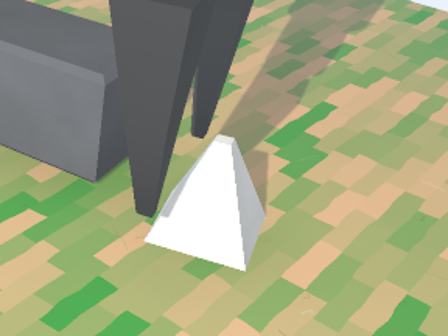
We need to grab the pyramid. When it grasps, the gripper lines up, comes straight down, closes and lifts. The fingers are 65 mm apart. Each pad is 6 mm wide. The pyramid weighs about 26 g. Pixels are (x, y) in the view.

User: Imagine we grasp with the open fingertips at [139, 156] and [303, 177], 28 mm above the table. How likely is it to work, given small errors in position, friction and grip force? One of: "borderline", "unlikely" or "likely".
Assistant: borderline
